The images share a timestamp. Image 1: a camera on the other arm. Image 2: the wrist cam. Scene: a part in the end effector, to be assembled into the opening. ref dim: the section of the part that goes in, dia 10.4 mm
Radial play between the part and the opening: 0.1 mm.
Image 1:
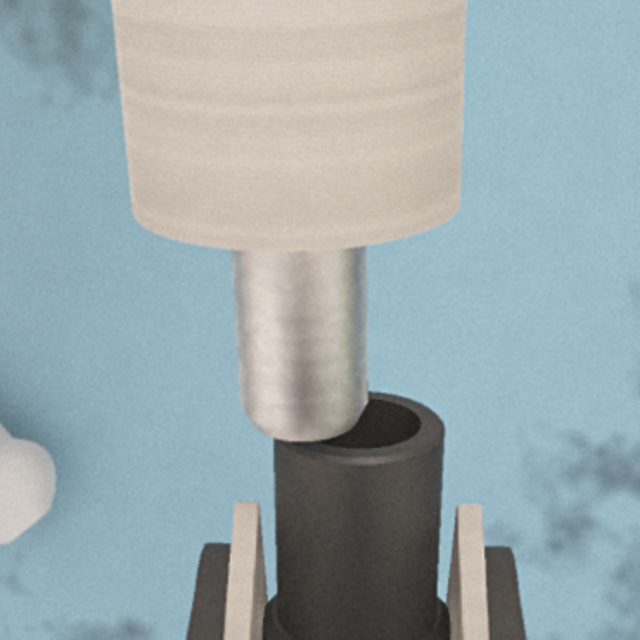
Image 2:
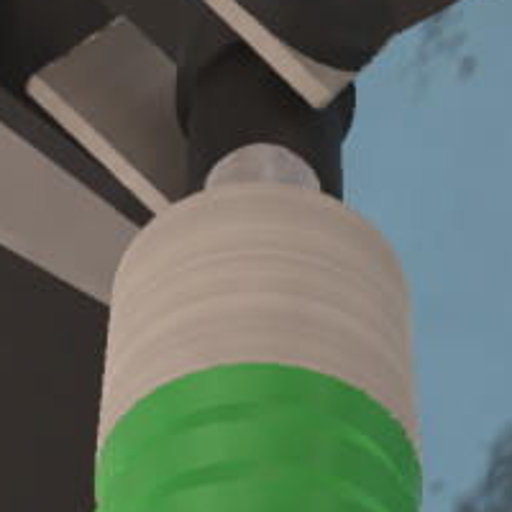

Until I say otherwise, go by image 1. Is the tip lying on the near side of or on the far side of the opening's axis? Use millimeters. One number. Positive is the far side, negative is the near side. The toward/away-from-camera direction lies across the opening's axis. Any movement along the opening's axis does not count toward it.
-3.2

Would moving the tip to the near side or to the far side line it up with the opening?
Far side

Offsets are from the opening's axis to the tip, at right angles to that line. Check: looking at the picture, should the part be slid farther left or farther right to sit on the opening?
Farther right

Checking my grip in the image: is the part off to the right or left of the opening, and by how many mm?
Left, 4.5 mm

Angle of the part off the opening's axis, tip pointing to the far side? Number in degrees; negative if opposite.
0.9

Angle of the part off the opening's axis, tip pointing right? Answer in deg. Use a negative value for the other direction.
1.3
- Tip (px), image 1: (304, 418)
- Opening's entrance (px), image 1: (359, 422)
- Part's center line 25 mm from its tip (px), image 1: (293, 102)
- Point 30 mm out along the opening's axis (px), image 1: (363, 48)
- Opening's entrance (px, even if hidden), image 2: (263, 227)
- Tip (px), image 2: (262, 187)
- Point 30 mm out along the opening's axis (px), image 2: (260, 452)
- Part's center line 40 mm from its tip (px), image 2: (258, 494)
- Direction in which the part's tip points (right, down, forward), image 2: [0.00, -0.76, 0.65]
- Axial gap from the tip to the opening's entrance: 1.8 mm
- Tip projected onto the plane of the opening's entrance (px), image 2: (262, 175)
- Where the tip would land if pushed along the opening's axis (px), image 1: (305, 438)

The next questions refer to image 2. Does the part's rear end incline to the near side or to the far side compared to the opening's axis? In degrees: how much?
Near side, 1.5°

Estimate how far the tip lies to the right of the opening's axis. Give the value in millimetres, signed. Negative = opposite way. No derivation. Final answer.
-0.1
